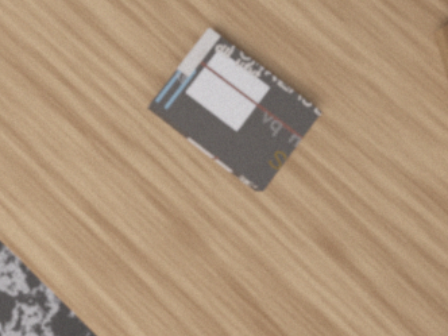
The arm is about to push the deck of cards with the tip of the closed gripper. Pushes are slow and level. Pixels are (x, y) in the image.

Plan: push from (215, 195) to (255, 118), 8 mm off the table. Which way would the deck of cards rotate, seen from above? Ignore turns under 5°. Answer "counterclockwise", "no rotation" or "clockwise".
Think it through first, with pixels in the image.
In the image, it goes mostly up.
The center of mass is at (232, 110).
The push's line passes right of the center of mass.
Pushing up, right of the center of mass, turns it counterclockwise.
Answer: counterclockwise
